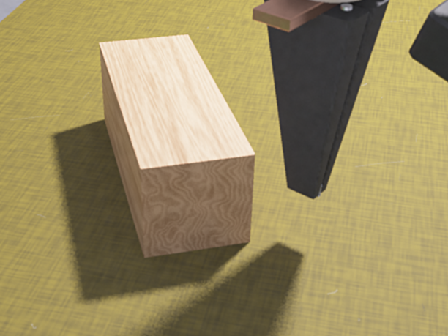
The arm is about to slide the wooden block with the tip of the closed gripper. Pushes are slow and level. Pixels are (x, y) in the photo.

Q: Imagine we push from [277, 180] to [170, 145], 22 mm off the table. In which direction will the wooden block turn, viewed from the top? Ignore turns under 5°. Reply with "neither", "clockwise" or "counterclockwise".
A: clockwise
